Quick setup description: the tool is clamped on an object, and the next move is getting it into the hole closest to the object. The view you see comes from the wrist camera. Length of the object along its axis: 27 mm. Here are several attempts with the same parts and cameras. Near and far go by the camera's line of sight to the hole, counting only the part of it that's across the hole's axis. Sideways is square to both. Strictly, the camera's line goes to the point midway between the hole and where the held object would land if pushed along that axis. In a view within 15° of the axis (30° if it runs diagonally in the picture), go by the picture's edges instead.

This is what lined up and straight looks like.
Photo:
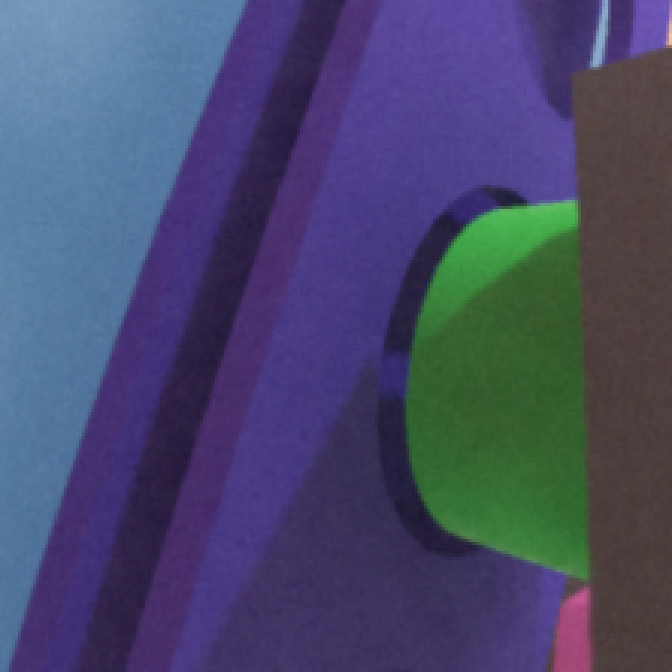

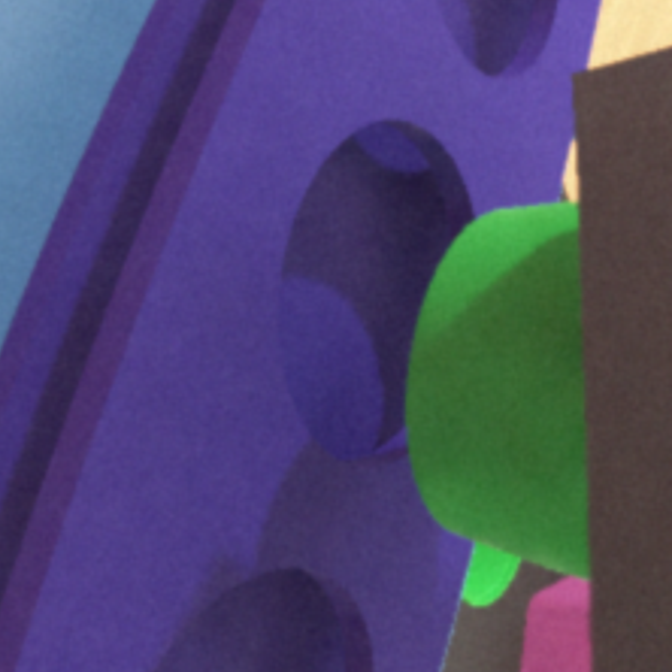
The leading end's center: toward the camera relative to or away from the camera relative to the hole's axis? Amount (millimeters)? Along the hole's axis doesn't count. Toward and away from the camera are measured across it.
toward, 1 mm
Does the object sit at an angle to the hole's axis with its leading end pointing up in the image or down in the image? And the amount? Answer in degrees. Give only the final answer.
0 degrees
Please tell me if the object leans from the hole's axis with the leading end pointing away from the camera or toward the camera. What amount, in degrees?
0 degrees
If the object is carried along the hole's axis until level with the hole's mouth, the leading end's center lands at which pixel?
(382, 358)

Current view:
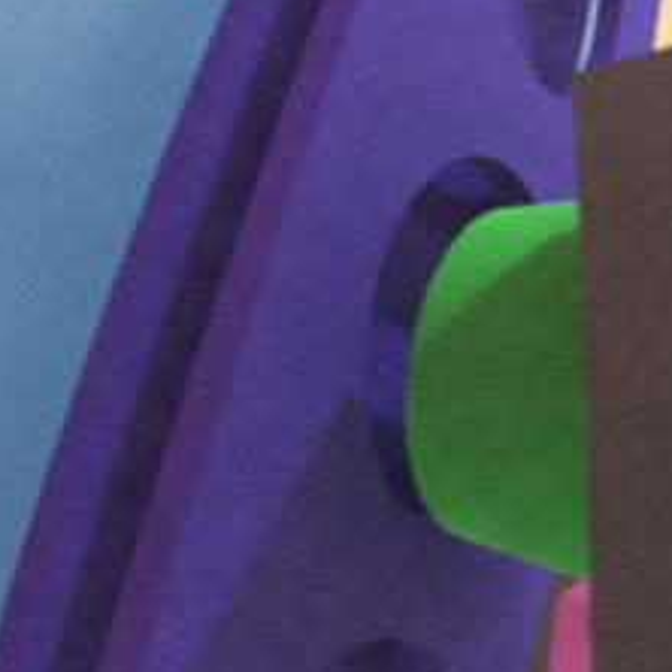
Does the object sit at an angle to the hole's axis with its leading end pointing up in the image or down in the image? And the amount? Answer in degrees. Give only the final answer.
0 degrees
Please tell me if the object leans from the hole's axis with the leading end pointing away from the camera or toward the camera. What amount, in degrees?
0 degrees
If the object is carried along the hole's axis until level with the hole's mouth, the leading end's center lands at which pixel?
(472, 371)

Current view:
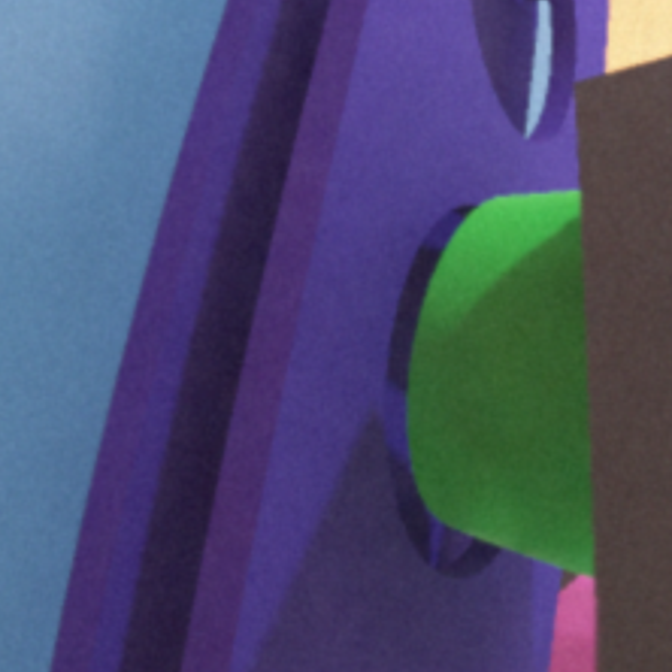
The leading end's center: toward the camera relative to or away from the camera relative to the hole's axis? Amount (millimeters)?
toward, 1 mm
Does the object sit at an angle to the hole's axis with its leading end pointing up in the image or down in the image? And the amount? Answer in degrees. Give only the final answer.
up, 7 degrees
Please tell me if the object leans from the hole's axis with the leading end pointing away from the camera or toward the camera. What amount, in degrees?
away, 2 degrees
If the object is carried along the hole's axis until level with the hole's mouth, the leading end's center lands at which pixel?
(472, 363)

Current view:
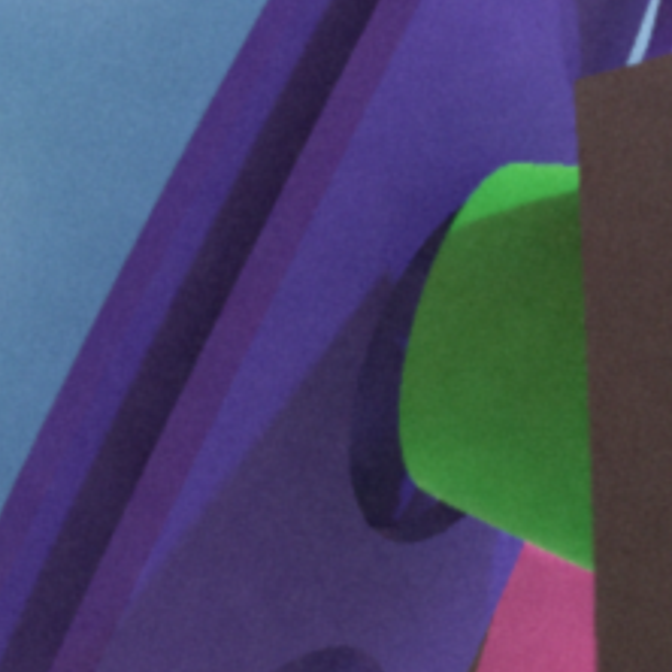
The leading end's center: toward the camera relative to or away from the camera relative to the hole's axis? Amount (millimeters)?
toward, 3 mm
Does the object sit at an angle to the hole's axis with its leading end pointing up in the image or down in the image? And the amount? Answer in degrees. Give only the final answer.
down, 3 degrees
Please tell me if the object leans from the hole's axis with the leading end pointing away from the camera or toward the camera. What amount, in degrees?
toward, 6 degrees
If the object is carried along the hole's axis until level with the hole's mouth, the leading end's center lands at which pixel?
(468, 325)

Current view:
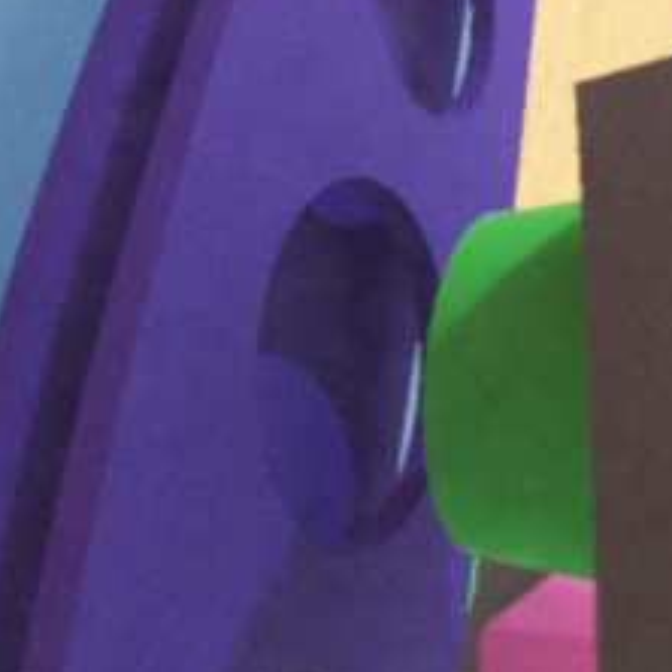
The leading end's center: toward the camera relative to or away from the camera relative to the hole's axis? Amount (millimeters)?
away, 2 mm
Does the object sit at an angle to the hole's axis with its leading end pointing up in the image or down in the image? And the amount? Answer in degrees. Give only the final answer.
up, 2 degrees
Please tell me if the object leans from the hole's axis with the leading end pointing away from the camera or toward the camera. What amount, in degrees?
toward, 2 degrees
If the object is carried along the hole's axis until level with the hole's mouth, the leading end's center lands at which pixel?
(381, 380)

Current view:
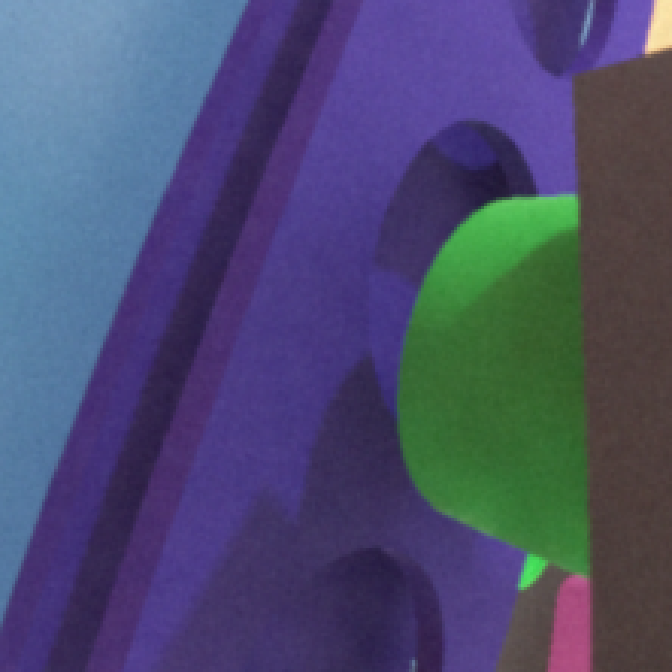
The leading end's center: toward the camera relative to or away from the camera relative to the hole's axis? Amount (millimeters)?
toward, 7 mm
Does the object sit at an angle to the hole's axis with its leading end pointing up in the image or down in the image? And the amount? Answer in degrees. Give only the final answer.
up, 3 degrees
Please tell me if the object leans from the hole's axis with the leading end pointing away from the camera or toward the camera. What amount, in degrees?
away, 3 degrees
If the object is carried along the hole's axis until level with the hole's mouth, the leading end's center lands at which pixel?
(424, 349)

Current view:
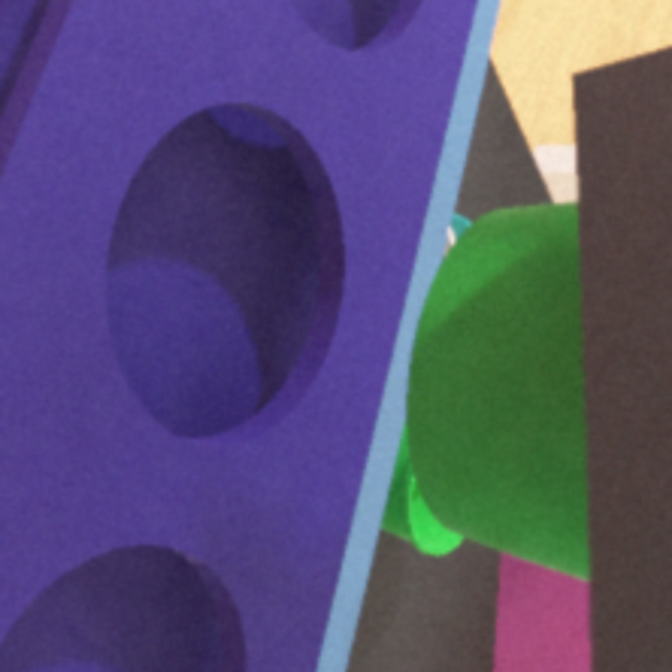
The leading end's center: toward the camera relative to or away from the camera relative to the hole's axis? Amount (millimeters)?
away, 7 mm
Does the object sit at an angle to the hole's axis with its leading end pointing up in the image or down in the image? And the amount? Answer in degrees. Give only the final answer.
0 degrees
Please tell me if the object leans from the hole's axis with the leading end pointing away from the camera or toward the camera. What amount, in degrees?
0 degrees
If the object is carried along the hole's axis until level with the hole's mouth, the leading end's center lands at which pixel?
(278, 340)
